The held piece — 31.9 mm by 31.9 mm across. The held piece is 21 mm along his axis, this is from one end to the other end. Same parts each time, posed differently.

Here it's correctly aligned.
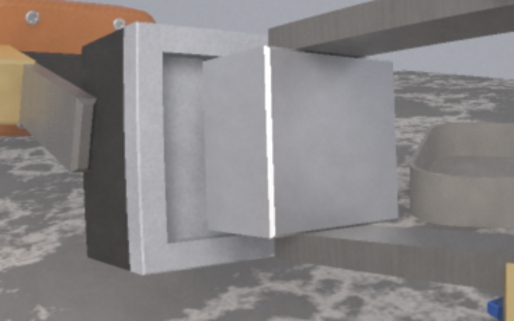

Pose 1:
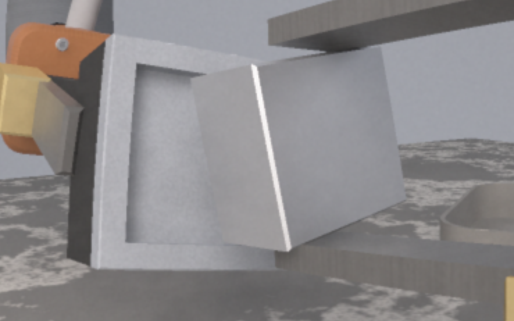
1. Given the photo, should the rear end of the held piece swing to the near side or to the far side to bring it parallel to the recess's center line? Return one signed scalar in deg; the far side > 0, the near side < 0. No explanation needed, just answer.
-7

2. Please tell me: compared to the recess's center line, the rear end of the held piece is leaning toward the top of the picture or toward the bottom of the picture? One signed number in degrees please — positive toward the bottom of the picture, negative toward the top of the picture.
4

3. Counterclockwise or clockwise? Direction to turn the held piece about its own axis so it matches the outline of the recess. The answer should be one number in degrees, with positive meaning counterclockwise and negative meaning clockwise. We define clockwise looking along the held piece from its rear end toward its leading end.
-18

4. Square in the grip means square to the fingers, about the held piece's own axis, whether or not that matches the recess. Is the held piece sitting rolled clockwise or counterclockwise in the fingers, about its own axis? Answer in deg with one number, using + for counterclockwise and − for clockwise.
11
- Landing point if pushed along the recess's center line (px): (229, 150)
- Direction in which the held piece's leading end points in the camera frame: [-0.67, 0.02, 0.74]

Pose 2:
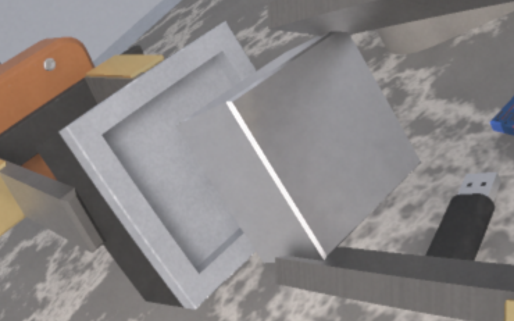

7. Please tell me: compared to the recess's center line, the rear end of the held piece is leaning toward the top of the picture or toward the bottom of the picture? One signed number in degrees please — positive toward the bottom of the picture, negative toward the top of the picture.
-1

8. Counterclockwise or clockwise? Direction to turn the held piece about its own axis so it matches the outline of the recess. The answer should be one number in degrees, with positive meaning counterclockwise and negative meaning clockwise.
2

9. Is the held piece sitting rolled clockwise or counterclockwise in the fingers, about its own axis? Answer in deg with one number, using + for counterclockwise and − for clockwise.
30
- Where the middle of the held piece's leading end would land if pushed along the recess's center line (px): (217, 167)
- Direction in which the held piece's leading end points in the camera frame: [-0.60, 0.16, 0.78]

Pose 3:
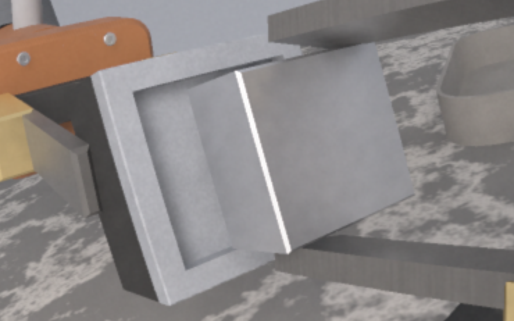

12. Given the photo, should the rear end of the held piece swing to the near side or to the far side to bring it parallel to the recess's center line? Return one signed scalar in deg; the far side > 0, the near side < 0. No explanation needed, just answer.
0

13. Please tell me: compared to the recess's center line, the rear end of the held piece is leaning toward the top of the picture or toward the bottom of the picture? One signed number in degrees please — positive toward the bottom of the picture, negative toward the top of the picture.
0

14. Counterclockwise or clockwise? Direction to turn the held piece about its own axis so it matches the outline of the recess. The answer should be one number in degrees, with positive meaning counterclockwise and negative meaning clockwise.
0

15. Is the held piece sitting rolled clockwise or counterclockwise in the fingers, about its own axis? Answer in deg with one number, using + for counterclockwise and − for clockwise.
15
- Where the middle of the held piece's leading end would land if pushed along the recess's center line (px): (246, 152)
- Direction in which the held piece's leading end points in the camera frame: [-0.58, 0.08, 0.81]

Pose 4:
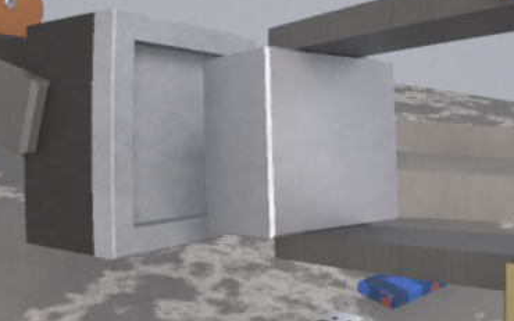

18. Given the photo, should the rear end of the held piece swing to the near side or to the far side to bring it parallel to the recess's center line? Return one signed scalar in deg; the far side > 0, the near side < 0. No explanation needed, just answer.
19

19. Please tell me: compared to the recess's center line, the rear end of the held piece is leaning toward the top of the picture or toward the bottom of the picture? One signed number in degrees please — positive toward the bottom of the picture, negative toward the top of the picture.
-2

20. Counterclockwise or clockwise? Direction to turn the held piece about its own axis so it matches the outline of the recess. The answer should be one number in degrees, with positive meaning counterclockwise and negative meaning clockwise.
0

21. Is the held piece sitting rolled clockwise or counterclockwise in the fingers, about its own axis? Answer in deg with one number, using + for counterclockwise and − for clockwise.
0
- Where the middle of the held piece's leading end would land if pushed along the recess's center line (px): (186, 143)
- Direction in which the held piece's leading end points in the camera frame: [-0.67, 0.02, 0.74]

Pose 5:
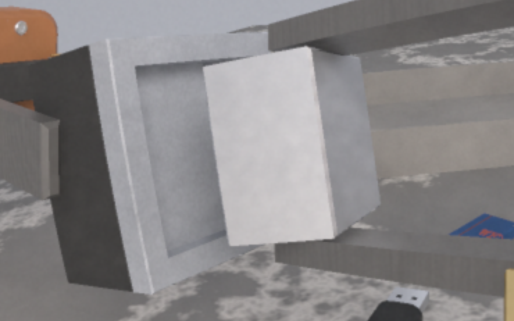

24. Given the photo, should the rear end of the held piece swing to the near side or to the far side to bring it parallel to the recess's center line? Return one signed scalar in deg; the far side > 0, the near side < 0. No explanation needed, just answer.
-15

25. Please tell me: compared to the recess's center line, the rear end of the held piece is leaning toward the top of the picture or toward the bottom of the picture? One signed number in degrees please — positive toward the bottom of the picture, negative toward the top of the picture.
-2

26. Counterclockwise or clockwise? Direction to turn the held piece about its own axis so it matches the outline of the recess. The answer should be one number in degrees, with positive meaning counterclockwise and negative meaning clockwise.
3

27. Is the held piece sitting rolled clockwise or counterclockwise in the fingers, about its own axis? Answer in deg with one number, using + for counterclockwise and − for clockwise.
5
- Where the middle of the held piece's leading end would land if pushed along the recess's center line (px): (201, 154)
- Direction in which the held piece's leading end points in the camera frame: [-0.93, 0.12, 0.33]

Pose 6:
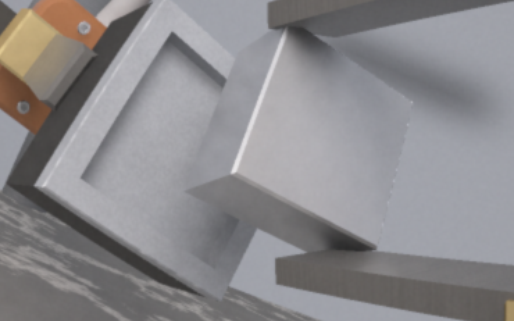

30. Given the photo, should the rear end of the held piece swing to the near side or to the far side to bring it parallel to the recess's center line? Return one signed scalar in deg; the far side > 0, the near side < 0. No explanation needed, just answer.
6

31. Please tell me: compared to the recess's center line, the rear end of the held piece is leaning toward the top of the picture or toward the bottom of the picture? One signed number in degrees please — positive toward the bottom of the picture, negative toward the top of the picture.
-10

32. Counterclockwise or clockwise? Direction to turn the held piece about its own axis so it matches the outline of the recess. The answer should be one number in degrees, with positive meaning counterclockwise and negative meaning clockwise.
-6

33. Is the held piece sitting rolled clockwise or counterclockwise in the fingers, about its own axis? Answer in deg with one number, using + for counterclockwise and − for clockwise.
-29
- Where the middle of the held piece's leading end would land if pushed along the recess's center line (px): (223, 156)
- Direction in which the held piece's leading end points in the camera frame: [-0.57, 0.19, 0.80]

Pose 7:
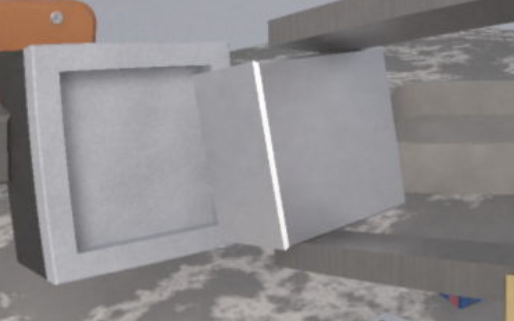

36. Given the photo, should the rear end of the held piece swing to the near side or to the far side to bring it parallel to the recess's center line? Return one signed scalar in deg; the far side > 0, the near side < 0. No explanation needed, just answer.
0

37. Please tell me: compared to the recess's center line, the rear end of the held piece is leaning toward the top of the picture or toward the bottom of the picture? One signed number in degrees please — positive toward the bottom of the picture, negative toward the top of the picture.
-2

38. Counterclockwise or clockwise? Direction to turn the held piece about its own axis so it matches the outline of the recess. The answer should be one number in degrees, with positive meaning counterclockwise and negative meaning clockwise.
-5

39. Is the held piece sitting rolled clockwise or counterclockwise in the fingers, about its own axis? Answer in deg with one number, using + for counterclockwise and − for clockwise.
10
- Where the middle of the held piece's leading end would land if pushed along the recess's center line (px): (203, 143)
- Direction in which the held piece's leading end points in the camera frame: [-0.67, 0.02, 0.74]
